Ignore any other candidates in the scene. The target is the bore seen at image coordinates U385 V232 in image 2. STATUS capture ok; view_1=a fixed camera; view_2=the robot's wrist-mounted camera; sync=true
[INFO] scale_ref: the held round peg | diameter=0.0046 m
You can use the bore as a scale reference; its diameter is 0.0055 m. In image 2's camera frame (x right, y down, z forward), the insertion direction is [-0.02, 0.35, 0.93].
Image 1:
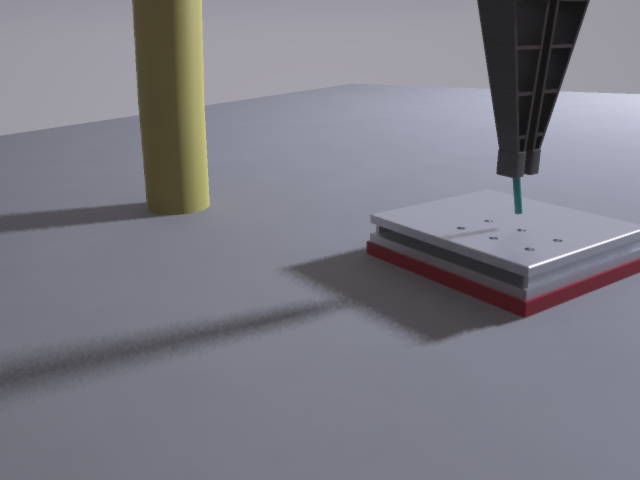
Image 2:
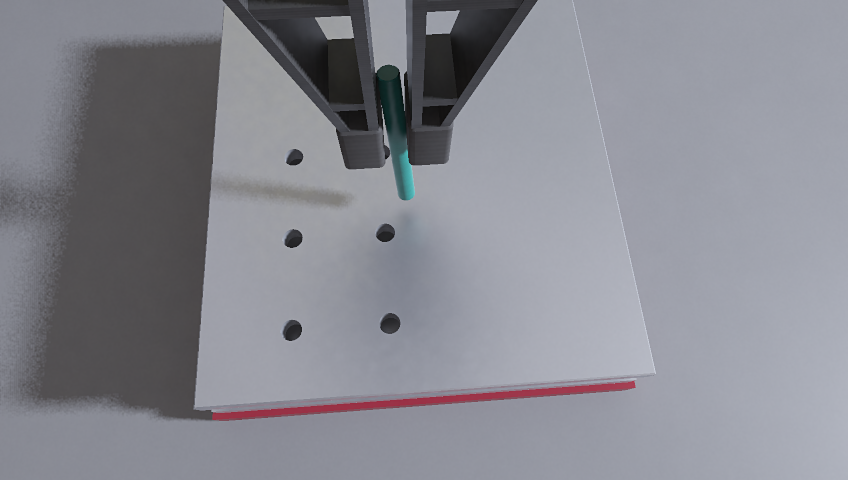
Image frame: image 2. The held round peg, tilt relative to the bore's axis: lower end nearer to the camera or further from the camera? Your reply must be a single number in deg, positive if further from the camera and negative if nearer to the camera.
-7.1
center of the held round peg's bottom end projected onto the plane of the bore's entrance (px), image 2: (406, 205)
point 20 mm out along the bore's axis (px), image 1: (524, 198)
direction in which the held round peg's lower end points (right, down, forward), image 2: [0.05, 0.46, 0.89]
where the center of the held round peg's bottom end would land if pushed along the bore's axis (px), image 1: (517, 225)
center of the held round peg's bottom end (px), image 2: (406, 193)
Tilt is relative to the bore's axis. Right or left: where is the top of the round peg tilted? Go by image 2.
left
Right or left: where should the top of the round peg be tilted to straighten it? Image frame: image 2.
right
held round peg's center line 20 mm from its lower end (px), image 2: (399, 147)
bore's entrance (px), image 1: (521, 230)
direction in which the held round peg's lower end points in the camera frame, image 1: [0.14, 0.96, 0.24]
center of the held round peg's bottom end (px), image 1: (518, 213)
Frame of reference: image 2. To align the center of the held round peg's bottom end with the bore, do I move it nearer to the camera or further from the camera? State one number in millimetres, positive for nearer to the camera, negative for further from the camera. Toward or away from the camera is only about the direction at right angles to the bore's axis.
7.7
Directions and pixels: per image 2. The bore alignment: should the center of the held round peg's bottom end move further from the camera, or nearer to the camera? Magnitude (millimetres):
7.7 mm nearer
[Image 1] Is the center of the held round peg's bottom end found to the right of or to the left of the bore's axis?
left
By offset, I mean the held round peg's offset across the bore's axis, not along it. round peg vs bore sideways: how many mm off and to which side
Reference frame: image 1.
2.4 mm, left
